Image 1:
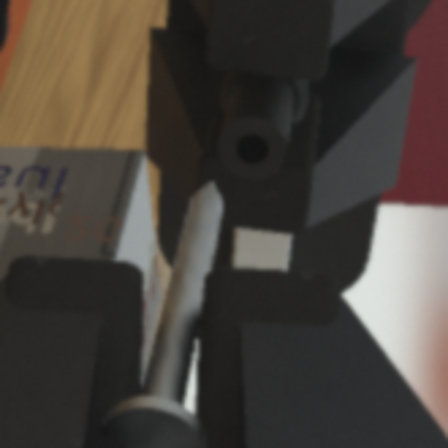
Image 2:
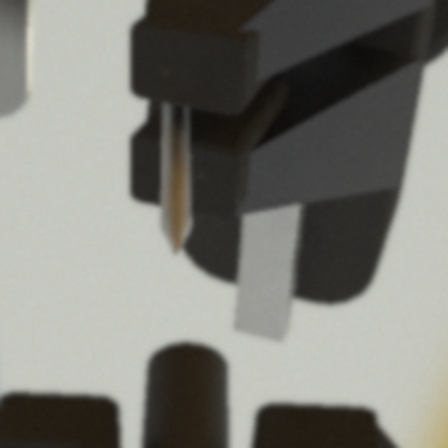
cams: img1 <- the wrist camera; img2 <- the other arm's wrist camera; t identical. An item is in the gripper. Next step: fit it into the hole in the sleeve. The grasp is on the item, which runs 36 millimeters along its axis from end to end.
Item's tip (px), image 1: (211, 183)
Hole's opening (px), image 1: (252, 149)
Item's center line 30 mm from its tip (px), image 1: (165, 387)
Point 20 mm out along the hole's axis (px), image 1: (228, 252)
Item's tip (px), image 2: (175, 254)
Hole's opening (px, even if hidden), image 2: (187, 369)
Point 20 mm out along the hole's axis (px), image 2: (193, 216)
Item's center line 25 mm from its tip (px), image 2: (176, 111)
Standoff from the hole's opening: 11.2 mm
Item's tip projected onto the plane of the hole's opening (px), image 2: (170, 346)
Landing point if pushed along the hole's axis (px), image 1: (226, 132)

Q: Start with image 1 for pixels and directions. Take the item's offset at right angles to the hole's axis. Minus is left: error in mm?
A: -2.9 mm

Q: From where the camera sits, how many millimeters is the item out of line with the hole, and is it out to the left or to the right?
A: 2.9 mm, to the left

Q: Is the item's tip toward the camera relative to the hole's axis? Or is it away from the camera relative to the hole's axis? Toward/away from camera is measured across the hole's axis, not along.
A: Toward

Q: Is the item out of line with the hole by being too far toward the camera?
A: Yes

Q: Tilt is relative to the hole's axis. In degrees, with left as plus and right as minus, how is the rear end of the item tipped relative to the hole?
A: -2°

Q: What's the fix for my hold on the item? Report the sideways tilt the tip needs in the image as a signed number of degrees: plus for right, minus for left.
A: 2°
